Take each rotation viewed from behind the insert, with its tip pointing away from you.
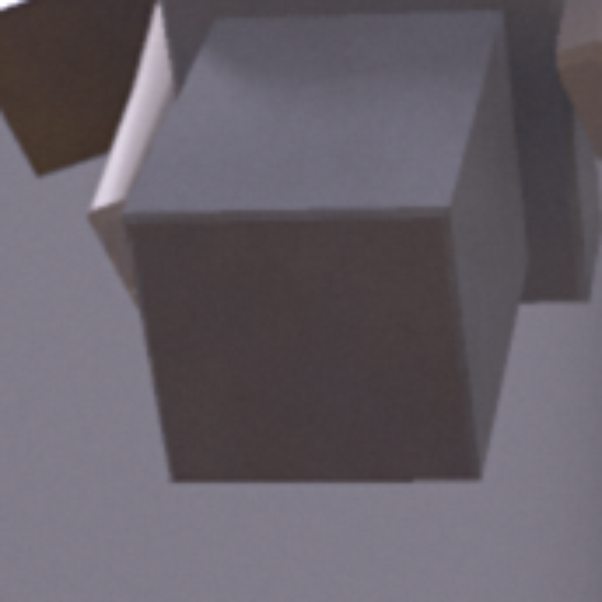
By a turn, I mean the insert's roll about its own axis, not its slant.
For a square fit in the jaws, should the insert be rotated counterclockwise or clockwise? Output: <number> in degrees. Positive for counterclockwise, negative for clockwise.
-18
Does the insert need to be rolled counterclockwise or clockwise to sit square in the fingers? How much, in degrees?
clockwise, 18°
